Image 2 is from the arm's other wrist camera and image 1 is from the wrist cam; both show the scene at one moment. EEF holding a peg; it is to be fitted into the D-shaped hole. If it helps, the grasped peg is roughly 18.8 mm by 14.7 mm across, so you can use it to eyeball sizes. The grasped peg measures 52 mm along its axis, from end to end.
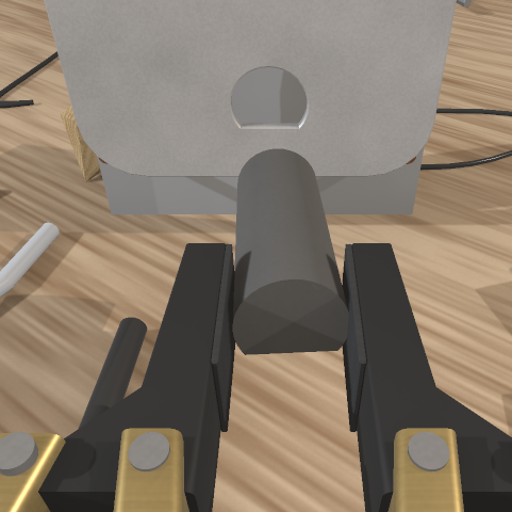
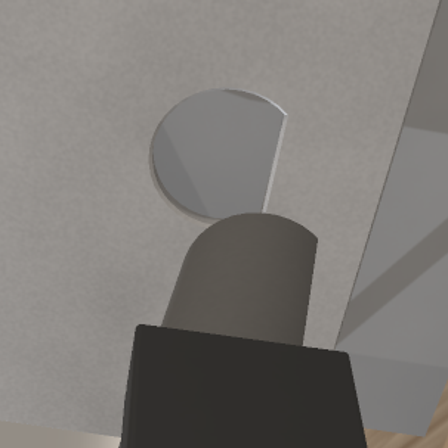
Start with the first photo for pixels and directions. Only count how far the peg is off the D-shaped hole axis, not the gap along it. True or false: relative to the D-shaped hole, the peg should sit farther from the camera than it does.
False

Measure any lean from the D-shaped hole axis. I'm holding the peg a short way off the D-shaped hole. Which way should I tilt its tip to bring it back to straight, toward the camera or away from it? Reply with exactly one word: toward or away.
toward

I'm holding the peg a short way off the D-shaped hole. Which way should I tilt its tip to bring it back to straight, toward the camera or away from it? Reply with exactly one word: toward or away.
toward

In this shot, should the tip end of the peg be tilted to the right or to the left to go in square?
It should be tilted to the right.

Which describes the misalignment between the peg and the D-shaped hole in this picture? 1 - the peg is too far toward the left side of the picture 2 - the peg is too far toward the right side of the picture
2
